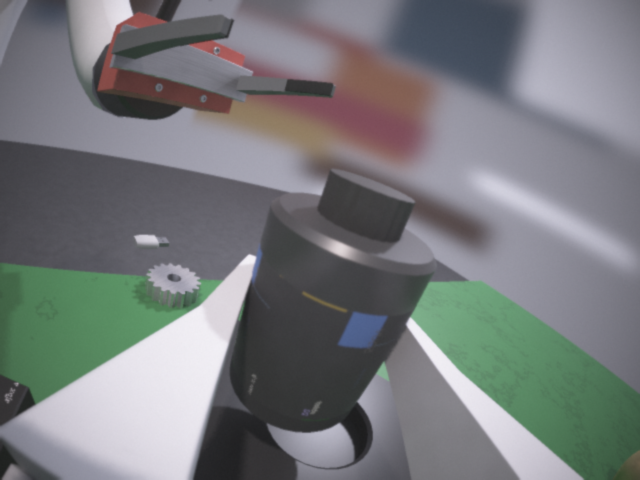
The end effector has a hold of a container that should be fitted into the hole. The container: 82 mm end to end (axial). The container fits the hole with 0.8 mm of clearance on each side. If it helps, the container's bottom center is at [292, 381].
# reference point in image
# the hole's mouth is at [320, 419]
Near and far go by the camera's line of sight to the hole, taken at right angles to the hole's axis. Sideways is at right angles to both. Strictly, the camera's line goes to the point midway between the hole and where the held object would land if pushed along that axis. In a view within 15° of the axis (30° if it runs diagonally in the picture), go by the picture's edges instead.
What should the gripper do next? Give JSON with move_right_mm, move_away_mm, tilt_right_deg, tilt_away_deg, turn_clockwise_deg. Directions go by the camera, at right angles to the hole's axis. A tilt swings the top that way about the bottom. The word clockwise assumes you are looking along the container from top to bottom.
{"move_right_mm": 19.2, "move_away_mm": 13.5, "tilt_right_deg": 1, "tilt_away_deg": 4, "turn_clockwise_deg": 0}

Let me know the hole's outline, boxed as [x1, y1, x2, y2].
[267, 381, 369, 465]

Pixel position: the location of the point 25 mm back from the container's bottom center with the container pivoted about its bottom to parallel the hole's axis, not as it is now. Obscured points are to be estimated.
[314, 335]

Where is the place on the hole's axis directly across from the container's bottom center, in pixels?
[343, 384]

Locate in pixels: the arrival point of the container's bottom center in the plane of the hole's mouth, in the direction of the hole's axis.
[274, 418]
